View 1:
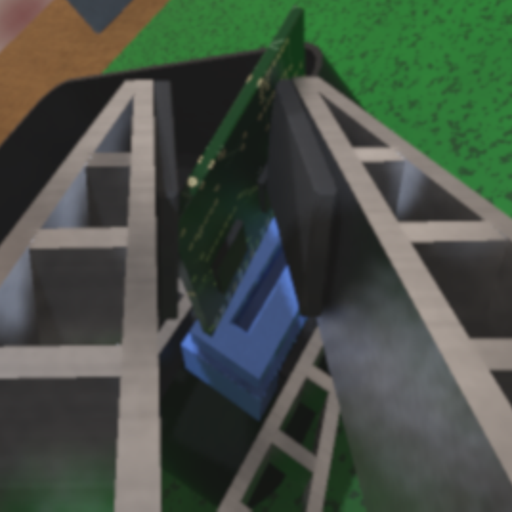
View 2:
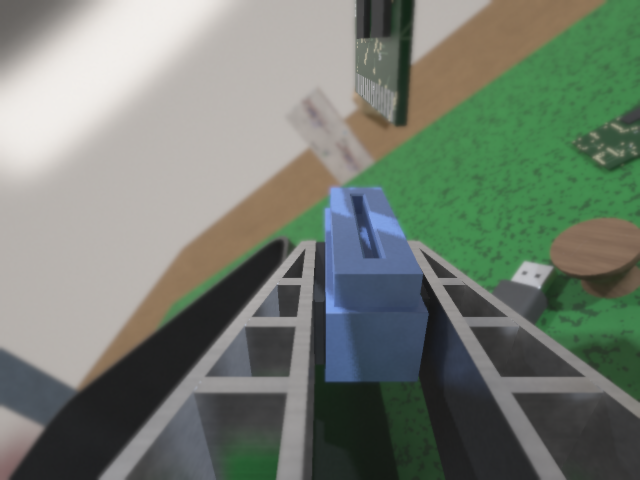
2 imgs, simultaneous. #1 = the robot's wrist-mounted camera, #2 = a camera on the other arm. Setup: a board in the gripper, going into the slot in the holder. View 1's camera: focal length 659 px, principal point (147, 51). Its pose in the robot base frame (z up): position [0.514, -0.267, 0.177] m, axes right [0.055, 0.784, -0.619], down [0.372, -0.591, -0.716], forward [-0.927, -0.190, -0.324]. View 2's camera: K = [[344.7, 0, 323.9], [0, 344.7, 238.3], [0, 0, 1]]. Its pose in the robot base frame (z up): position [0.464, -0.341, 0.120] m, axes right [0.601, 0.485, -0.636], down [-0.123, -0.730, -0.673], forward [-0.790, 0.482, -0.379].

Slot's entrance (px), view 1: (286, 250)
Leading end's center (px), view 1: (257, 239)
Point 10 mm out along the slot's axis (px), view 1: (288, 228)
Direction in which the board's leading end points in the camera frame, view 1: [0.18, 0.62, 0.77]
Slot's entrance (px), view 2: (364, 218)
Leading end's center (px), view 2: (374, 105)
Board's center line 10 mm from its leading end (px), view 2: (375, 37)
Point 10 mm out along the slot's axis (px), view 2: (366, 177)
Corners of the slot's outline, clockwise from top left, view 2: (351, 193), (363, 193), (382, 256), (365, 256)
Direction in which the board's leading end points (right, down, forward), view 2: [0.05, 0.87, 0.50]
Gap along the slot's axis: 25.8 mm
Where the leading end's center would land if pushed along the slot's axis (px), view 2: (366, 240)
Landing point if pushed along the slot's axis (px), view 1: (254, 295)
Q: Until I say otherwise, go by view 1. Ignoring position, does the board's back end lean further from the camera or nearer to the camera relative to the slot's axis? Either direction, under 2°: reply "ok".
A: Nearer
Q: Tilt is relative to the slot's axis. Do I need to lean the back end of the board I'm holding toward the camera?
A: No.
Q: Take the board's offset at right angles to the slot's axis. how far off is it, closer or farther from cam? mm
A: closer, 10.2 mm
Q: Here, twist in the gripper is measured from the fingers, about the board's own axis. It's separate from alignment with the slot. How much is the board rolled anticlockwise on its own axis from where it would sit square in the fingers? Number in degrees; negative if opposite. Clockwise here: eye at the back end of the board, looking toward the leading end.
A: -33
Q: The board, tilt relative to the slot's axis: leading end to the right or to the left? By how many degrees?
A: Right, 4°
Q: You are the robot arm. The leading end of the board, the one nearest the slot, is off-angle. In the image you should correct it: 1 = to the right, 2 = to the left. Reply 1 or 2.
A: 2
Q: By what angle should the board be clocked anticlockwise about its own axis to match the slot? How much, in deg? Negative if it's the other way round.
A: -4
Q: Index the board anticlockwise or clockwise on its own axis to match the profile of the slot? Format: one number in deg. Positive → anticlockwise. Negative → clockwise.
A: -4
